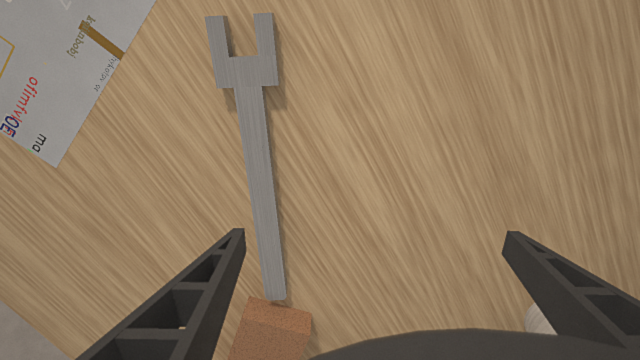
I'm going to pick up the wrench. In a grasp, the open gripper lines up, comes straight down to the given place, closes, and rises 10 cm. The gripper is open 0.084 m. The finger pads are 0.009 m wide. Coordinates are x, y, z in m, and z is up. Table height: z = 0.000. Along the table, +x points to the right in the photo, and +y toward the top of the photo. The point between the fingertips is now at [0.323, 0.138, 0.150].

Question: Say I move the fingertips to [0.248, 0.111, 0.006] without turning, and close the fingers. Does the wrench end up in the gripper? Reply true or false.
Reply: true

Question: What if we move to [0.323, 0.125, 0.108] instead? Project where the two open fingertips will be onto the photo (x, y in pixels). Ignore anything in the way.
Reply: [268, 211] and [453, 213]

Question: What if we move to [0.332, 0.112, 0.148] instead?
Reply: [277, 297] and [512, 300]

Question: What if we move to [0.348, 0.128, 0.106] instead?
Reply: [323, 203] and [510, 205]
